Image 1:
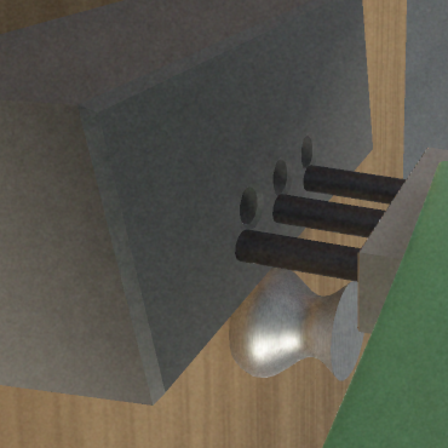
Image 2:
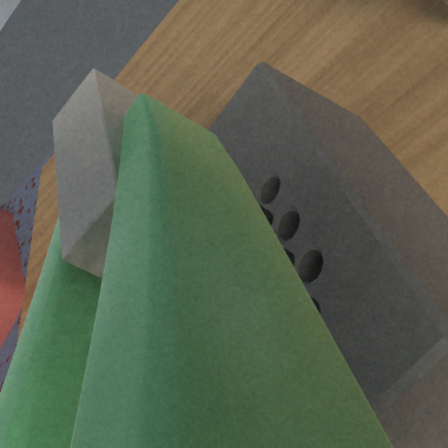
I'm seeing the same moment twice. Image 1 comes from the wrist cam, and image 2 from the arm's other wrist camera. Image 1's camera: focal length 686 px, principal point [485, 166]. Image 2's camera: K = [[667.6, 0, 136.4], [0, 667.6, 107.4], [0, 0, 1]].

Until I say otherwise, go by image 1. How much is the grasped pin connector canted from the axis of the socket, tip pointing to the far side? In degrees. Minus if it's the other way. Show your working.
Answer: If it were straight, the grasped pin connector would be seen about 65° from end-on
It's seen about 67° from end-on
Its back end leans 67 - 65 = 2° to the far side, so its tip points to the near side
Final answer: -2
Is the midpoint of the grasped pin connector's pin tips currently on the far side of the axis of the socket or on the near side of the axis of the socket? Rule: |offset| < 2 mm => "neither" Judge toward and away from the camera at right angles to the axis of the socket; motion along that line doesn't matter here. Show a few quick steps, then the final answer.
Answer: Image 1: tip at [279, 208], socket at [283, 176]
Image 2: tip at [285, 263], socket at [286, 224]
Let g be the gap along the axis, d the offset away from image 1's camera, and s the offset downward in image 1
s ≈ 5.5 mm
In image 1 it looks -0.2 mm out along the axis: 0.9 g + 0.43 d - 0.01 s = -0.2
In image 2 it looks 6.6 mm across the axis (down is positive): -0.8 d - 0.6 s = 6.6
Solving: g = 5.8 mm, d = -12.4 mm
Final answer: near side
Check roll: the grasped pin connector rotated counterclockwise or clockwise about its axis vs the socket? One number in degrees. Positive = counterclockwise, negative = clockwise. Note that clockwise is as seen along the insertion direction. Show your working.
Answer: Across its tip, its midline runs from [278, 196] to [279, 219]
Matched to the socket, that would run from [278, 196] to [279, 219]
So it's rolled about 0°
Final answer: 0
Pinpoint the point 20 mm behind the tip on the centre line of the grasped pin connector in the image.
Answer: [397, 227]
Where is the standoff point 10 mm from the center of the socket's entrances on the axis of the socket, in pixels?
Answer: [335, 180]
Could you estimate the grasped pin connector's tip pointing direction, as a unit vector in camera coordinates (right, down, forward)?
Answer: [-0.98, -0.15, 0.12]
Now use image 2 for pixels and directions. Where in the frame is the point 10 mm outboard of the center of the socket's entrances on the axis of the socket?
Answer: [248, 206]
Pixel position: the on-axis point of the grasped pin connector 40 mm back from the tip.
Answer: [108, 166]
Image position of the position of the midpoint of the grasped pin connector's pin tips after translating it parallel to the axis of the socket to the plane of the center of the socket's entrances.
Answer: [307, 273]
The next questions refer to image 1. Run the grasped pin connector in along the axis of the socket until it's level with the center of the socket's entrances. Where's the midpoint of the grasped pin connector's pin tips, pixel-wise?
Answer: [246, 205]
